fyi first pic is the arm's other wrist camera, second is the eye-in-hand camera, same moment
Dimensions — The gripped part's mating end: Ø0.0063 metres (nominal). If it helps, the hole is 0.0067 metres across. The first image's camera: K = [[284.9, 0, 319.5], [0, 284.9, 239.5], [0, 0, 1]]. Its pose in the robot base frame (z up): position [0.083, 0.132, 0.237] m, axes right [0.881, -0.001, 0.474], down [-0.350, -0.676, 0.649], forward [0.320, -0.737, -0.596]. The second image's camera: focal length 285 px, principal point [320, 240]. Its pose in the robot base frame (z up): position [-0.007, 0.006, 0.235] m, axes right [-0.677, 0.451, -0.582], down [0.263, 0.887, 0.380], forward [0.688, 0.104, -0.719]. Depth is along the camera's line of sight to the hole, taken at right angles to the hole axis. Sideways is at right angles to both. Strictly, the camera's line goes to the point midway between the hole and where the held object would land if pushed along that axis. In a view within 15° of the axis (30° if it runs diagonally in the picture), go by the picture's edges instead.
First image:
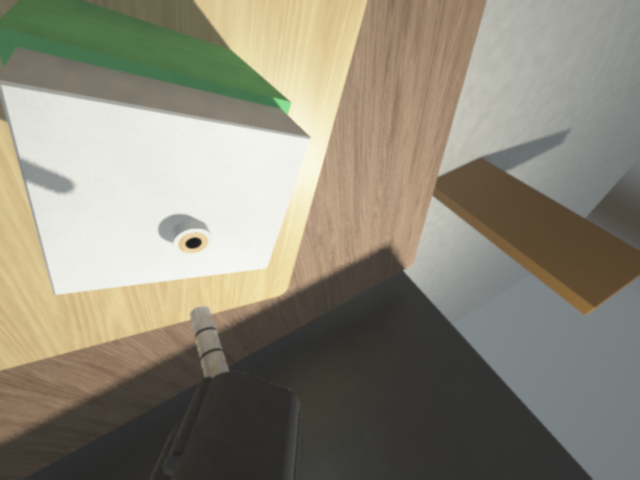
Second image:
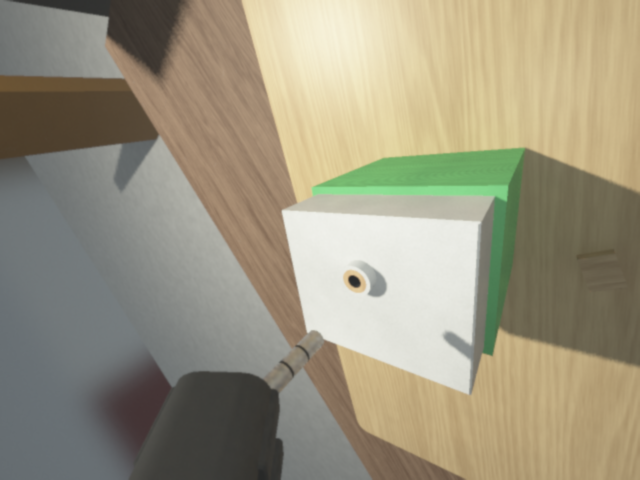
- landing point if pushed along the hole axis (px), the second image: [365, 286]
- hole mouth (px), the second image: [354, 281]
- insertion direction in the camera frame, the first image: [-0.47, -0.65, 0.60]
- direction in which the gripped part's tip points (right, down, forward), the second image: [0.58, -0.38, 0.72]
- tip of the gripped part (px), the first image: [199, 310]
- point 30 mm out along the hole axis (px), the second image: [314, 320]
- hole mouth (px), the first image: [193, 243]
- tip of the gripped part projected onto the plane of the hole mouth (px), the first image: [180, 241]
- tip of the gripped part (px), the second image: [318, 335]
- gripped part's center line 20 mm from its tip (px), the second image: [278, 377]
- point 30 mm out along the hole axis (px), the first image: [211, 298]
